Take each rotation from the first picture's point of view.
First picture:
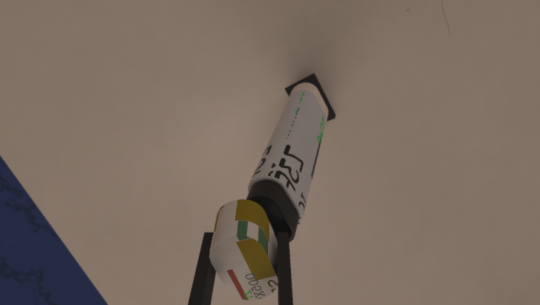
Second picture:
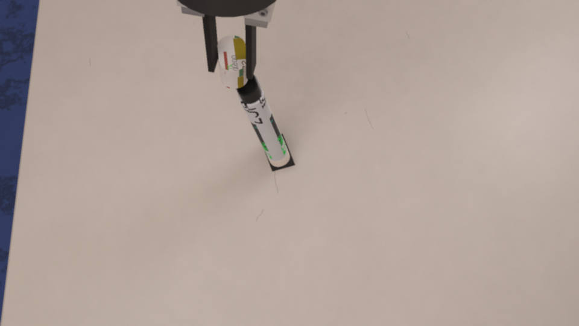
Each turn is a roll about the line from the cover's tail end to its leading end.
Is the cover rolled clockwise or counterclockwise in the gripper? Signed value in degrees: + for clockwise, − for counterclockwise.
-19

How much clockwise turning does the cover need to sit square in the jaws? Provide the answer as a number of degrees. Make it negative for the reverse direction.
+19

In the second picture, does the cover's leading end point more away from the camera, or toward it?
away
